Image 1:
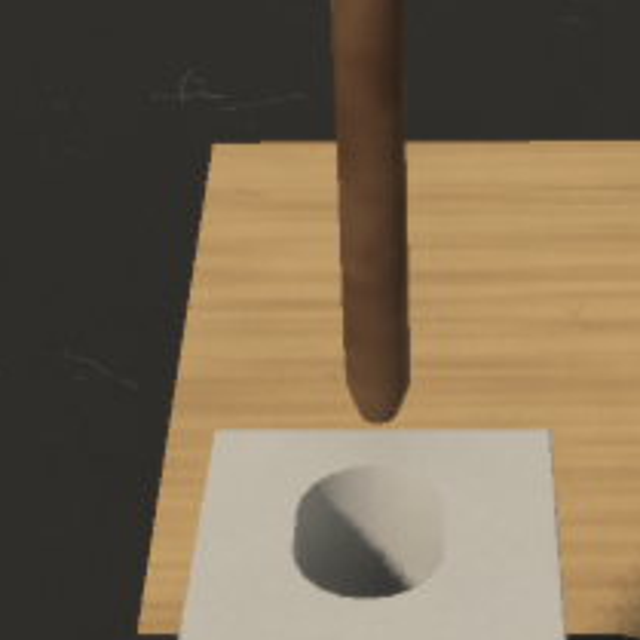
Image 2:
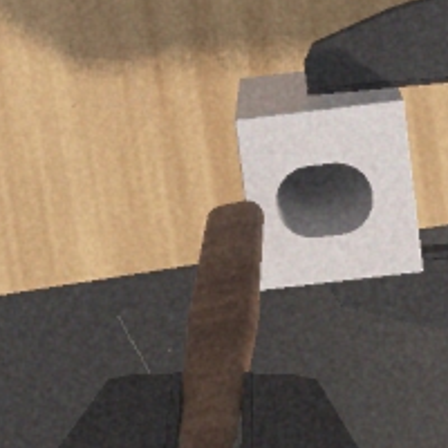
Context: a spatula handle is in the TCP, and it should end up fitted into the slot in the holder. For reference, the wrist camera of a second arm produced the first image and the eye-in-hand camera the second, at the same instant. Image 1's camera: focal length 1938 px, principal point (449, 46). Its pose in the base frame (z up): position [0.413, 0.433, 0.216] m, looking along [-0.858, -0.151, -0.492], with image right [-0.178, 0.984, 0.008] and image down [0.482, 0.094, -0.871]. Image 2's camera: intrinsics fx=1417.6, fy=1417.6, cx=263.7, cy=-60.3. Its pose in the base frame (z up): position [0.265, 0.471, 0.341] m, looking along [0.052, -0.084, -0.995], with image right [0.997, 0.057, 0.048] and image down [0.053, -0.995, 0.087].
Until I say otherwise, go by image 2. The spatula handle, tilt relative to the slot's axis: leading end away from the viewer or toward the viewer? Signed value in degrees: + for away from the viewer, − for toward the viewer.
-0.4
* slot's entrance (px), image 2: (324, 200)
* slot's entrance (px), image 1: (370, 529)
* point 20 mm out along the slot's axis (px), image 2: (328, 235)
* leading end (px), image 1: (377, 404)
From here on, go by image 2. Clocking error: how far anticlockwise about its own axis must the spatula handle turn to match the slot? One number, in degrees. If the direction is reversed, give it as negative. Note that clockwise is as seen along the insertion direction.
-5.8
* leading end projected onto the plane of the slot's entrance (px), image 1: (378, 418)
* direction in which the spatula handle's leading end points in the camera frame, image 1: [0.01, 0.90, 0.43]
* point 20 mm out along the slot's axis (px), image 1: (365, 337)
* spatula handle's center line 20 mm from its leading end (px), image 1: (372, 218)
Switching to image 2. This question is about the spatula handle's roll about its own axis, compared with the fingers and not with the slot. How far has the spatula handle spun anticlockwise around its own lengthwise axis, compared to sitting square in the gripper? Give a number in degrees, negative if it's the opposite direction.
12.8
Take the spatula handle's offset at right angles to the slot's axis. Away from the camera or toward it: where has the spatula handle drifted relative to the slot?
Away from it
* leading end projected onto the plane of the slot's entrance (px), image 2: (236, 209)
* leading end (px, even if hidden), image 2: (236, 212)
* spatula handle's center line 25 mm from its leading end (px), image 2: (230, 260)
